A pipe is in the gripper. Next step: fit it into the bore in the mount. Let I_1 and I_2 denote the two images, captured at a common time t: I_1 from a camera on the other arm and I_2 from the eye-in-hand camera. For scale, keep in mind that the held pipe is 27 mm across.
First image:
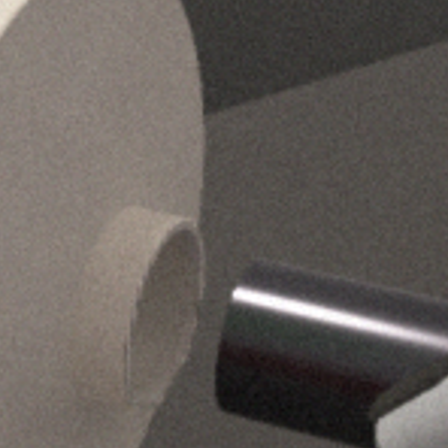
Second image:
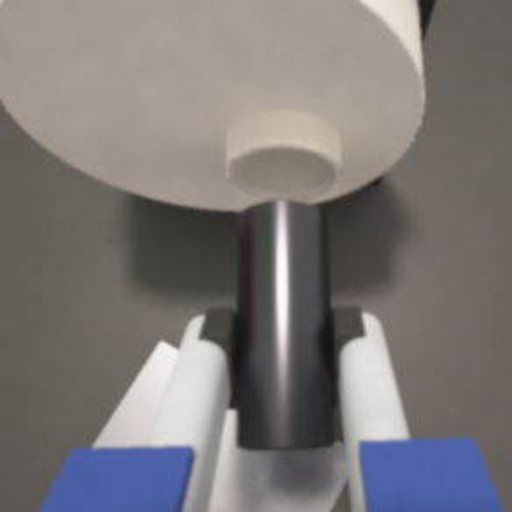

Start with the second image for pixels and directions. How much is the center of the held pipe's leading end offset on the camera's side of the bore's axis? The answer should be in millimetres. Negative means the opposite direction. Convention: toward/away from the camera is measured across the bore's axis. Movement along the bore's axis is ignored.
0.0
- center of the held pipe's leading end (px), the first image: [244, 335]
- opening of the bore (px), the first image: [167, 316]
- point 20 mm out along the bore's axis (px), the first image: [276, 343]
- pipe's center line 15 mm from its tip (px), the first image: [328, 356]
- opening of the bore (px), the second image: [284, 175]
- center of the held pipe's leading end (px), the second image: [284, 220]
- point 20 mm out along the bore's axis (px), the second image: [284, 238]
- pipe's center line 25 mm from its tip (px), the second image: [284, 301]
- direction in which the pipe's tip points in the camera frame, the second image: [-0.02, -0.98, 0.19]
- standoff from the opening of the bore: 14.3 mm
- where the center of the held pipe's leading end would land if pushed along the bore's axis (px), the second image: [283, 175]
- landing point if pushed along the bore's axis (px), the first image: [167, 316]
